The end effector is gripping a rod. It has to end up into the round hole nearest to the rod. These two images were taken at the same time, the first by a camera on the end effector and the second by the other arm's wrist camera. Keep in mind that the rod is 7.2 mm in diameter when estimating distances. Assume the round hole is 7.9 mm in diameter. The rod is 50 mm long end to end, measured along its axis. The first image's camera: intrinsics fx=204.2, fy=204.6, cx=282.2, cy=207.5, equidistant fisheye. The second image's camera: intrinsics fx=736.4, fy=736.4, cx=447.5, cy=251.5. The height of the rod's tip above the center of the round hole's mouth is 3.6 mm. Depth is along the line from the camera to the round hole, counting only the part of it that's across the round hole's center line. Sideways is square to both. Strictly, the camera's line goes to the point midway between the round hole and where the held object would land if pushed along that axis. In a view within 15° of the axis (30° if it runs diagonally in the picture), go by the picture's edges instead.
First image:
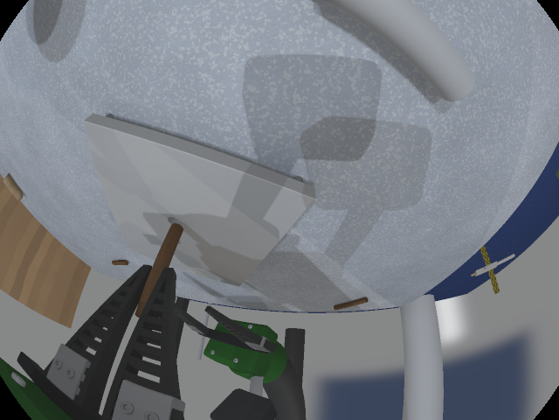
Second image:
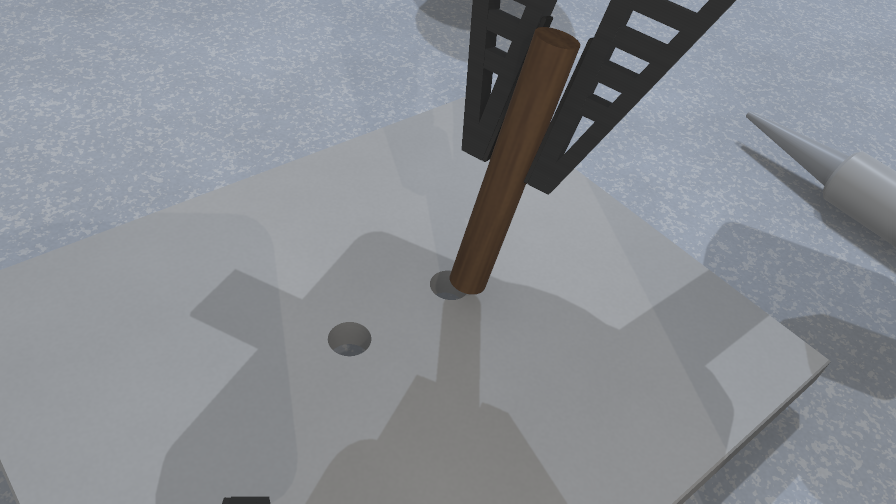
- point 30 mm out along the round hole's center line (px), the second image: (469,165)
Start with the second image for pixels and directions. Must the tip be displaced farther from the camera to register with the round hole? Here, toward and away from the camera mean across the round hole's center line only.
yes
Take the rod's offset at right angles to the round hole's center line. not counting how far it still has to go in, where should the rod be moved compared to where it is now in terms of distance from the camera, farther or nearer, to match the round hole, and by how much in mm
farther, 1.6 mm
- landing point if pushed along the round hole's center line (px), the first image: (179,222)
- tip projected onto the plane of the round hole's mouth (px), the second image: (465,293)
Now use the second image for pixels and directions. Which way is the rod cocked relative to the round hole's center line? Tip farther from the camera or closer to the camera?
closer
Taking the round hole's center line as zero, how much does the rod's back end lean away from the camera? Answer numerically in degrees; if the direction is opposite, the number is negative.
+7
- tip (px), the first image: (177,228)
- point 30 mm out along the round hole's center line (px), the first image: (153,271)
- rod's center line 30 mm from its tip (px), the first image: (157,276)
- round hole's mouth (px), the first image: (173,221)
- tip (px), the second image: (467,281)
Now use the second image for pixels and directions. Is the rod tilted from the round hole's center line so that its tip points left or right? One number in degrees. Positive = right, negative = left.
-8
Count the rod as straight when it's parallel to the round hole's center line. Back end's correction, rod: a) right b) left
b
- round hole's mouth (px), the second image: (449,285)
